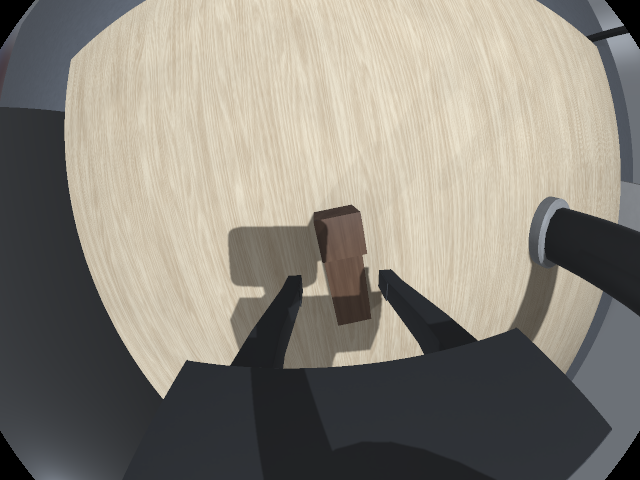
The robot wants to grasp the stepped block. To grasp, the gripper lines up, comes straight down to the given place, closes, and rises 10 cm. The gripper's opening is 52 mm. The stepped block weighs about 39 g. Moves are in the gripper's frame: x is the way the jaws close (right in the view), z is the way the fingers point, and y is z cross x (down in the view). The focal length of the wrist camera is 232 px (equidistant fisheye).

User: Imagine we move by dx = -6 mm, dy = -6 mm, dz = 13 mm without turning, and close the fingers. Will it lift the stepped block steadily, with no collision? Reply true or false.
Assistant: false

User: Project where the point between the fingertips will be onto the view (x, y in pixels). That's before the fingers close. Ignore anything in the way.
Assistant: (330, 266)
